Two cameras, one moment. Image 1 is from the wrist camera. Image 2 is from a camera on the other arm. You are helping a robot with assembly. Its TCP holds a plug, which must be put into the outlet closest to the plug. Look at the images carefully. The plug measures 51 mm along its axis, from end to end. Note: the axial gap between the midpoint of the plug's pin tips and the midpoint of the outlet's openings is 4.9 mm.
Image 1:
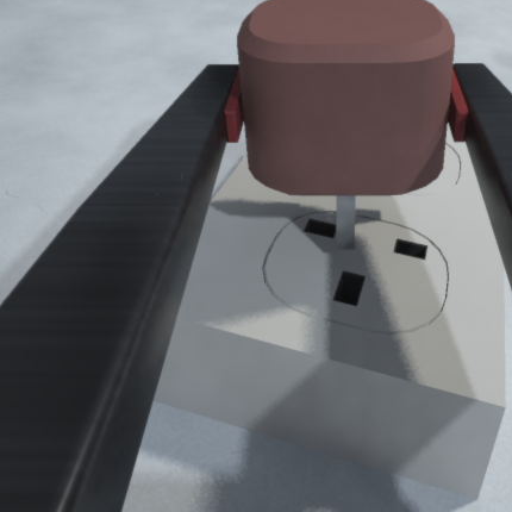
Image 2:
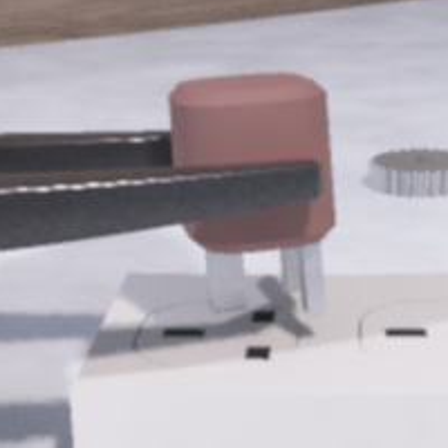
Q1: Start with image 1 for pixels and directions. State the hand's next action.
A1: Swing the plug's upper end 5 deg right and 3 deg away from the camera, pivoting on its tip. Turn it 14 deg clockwise, as seen from its upper end. Move the plug 4.0 mm right and 10.3 mm towards the camera. Then guide it straight in.
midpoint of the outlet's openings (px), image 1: (356, 264)
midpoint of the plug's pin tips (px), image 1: (345, 216)
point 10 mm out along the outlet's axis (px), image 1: (361, 229)
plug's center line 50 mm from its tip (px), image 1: (345, 21)
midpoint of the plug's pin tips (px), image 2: (262, 305)
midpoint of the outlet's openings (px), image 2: (217, 333)
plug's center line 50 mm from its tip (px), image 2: (244, 86)
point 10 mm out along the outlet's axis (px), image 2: (216, 291)
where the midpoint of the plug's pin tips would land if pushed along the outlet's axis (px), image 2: (262, 325)
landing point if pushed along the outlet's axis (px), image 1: (343, 233)
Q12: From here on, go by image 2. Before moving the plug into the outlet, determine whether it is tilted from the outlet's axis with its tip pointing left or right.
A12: right
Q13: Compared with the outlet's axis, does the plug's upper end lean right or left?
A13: left
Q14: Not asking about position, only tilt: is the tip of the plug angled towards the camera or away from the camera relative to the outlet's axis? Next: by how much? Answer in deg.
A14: towards, 5 deg
